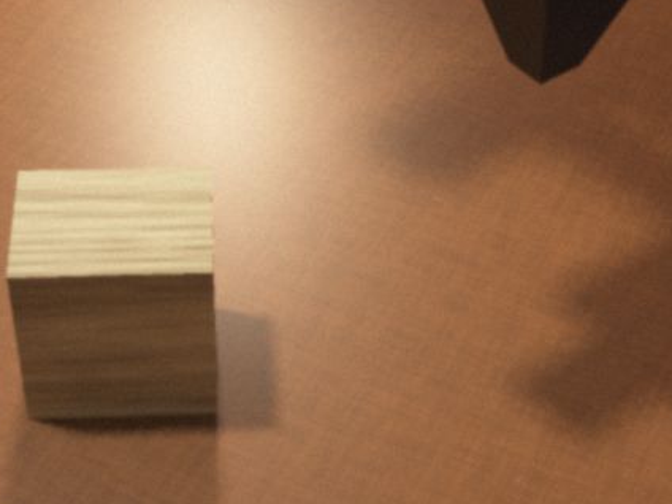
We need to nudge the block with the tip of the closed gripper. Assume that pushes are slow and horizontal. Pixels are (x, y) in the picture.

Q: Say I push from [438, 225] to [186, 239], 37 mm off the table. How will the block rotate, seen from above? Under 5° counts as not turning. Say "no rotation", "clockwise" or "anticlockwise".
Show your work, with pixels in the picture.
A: In the picture, it goes mostly left.
The center of mass is at [119, 293]. Projected to the push's height, it's at [114, 242].
The push's line passes through the center of mass.
Pushing left, through the center of mass, slides it with almost no turn.
Answer: no rotation
